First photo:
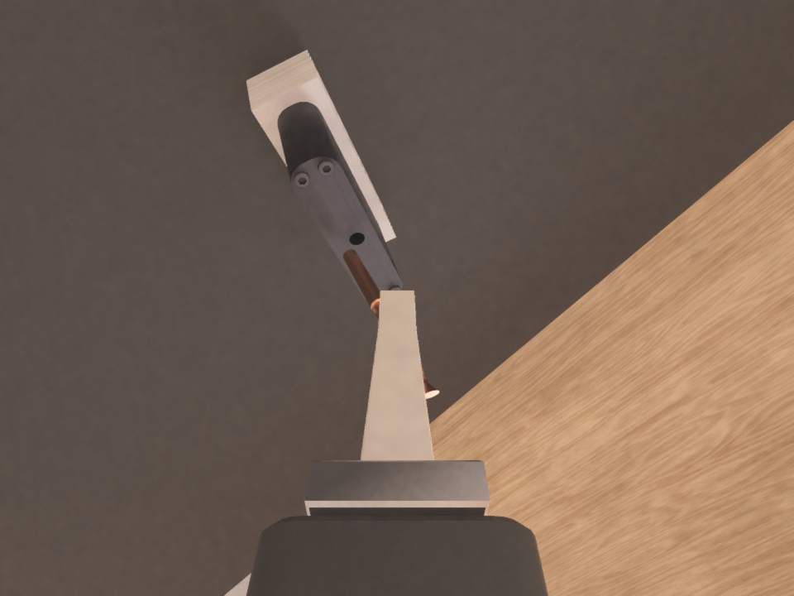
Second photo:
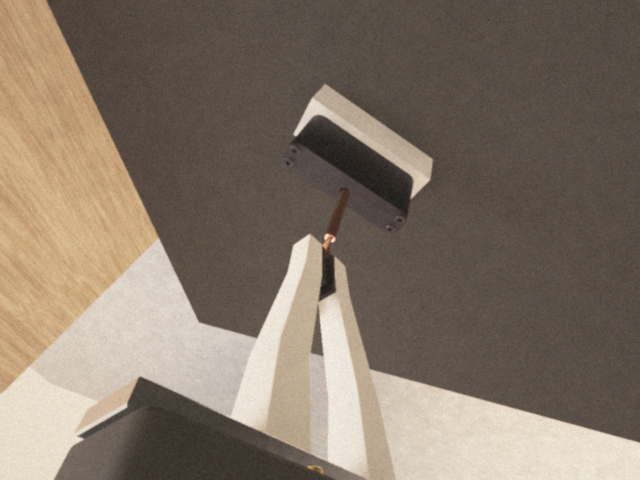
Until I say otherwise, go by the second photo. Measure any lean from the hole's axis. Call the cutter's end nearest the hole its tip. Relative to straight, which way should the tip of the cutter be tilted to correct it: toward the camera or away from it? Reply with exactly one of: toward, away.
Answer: away

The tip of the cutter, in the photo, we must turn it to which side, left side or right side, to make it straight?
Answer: right

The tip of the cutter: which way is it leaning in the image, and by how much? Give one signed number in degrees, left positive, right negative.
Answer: 4°

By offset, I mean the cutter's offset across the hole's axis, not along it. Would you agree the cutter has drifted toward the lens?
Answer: Yes

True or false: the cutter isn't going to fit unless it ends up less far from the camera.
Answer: False
